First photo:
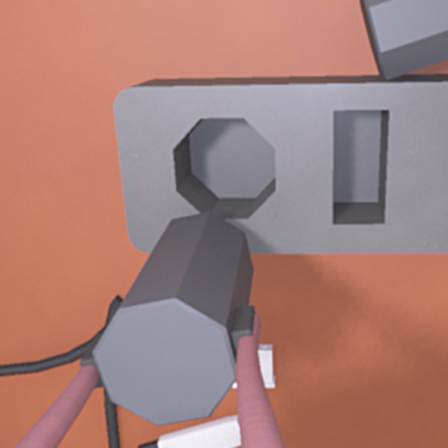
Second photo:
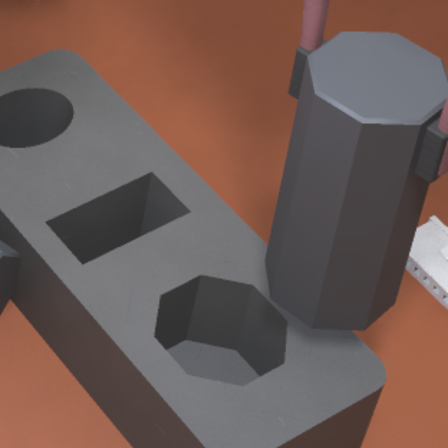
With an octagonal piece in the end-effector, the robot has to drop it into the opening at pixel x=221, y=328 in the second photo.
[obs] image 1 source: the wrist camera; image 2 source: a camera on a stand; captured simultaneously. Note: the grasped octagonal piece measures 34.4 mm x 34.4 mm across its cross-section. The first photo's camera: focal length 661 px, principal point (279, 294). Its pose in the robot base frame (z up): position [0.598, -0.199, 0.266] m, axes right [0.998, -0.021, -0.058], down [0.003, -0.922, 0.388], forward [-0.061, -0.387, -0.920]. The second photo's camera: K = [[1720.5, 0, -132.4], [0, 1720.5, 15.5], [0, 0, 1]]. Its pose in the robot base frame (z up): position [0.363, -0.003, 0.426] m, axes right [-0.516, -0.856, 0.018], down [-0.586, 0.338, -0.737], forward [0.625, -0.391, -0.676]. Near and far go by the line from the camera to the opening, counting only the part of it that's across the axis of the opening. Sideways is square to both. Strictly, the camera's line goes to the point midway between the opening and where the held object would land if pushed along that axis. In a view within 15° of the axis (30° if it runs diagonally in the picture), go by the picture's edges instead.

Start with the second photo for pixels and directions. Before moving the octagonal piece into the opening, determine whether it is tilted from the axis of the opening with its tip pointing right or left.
right
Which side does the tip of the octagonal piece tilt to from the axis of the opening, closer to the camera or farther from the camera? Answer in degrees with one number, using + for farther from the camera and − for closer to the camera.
-1
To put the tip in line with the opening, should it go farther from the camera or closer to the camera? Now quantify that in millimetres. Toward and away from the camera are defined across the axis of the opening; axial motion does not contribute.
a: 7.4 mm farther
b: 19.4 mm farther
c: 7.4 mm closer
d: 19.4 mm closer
d
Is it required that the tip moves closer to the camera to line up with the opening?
yes
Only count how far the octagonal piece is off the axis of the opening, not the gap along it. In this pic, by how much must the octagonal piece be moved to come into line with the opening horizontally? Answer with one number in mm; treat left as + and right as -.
+24.8 mm
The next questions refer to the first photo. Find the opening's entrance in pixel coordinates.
(224, 170)
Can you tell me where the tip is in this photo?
(203, 259)
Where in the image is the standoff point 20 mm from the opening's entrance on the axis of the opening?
(216, 183)
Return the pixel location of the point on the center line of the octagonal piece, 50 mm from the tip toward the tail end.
(183, 316)
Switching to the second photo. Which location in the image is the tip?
(328, 284)
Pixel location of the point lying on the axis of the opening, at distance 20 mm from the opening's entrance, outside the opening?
(232, 284)
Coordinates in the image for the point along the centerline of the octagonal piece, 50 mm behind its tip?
(359, 159)
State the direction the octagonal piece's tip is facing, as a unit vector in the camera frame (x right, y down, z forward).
[0.01, 0.76, 0.65]
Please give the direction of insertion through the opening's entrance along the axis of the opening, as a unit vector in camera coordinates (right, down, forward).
[-0.02, 0.74, 0.68]
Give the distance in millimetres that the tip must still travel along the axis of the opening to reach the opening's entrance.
9.6 mm
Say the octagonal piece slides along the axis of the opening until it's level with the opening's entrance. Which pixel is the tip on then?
(321, 305)
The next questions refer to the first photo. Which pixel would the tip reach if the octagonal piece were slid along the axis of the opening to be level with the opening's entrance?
(207, 250)
